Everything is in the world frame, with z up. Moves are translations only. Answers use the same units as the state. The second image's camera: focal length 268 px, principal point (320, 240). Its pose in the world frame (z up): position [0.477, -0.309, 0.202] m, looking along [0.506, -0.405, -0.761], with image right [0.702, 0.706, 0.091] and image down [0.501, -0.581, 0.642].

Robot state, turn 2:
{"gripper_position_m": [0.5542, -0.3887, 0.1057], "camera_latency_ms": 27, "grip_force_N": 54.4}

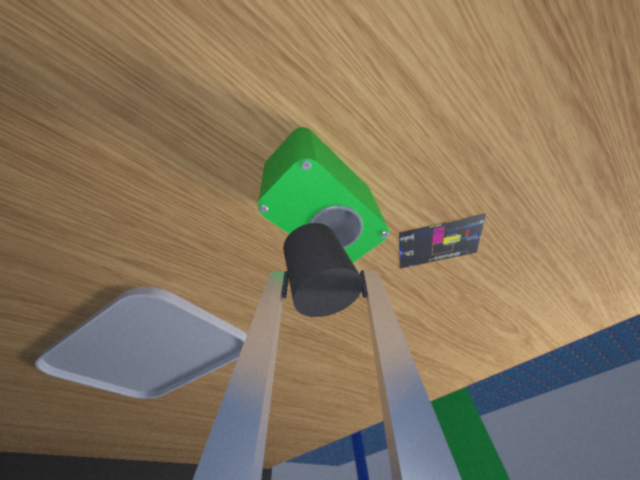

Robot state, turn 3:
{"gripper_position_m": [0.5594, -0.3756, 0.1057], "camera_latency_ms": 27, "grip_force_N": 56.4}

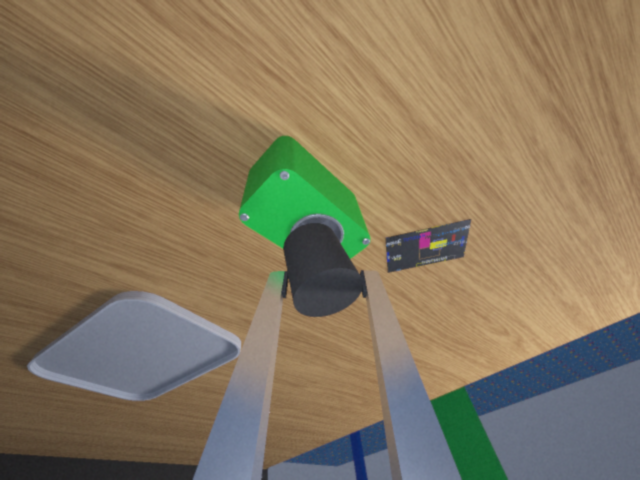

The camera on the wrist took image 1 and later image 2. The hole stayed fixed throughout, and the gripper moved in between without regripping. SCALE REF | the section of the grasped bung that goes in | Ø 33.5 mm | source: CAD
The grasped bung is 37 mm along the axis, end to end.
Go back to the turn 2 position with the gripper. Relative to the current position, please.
[-0.0052, -0.0131, 0.0000]
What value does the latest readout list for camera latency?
27 ms
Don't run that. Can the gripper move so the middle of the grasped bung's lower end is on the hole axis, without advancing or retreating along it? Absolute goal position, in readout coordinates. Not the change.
[0.5750, -0.3825, 0.1057]
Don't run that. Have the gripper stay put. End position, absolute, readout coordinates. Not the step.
[0.5594, -0.3756, 0.1057]
